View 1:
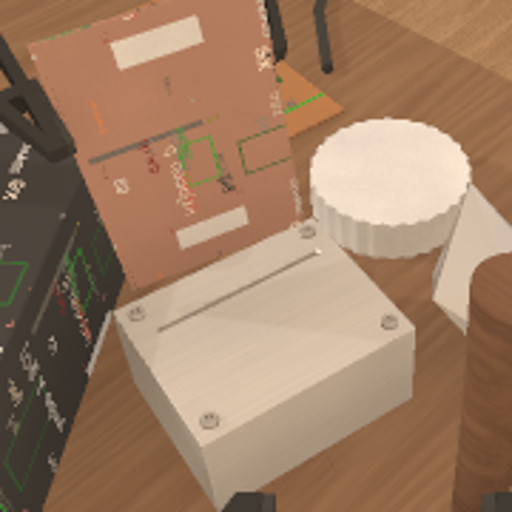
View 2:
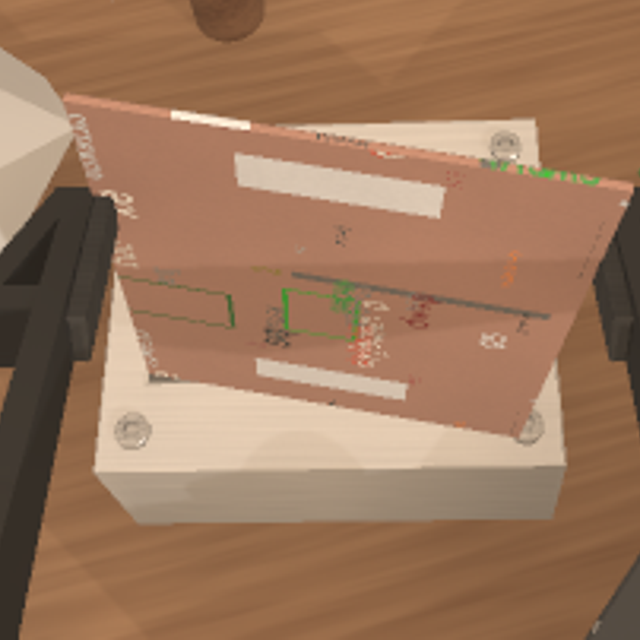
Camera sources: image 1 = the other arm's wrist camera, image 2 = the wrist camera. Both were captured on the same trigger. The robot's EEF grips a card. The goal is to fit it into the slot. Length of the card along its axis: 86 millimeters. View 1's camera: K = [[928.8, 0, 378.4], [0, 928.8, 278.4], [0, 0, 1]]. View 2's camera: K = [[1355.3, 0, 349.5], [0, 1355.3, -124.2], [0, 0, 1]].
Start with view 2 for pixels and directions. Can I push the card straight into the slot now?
Not yet. Swing the card's top 5 deg to the left, pivoting on its bottom. Roll it 9 deg anticlockwise, as seen from its top. Move the card 7.4 mm further from the camera. Then slide it straight in.

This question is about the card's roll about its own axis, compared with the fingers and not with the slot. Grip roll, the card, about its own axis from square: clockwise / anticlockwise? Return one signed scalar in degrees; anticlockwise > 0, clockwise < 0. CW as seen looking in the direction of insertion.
-9
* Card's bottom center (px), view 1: (220, 255)
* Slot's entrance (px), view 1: (240, 288)
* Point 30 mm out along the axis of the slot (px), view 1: (229, 217)
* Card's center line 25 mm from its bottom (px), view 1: (202, 196)
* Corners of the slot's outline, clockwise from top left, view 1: (159, 326), (313, 250), (316, 253), (161, 329)
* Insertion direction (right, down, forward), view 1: [-0.01, 0.66, 0.75]
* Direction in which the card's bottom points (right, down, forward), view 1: [0.06, 0.63, 0.78]
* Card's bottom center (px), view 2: (332, 402)
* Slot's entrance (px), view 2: (325, 372)
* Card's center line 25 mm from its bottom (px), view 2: (334, 347)
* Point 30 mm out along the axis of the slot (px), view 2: (308, 305)
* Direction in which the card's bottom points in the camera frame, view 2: [-0.02, 0.60, 0.80]
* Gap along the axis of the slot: 9.4 mm
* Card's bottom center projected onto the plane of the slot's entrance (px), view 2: (336, 420)
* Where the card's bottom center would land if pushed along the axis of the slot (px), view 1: (223, 276)

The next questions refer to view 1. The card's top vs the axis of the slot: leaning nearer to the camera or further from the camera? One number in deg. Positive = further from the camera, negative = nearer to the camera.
-2

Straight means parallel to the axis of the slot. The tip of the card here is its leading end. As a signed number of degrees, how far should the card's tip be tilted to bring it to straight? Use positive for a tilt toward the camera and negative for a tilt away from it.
+2°
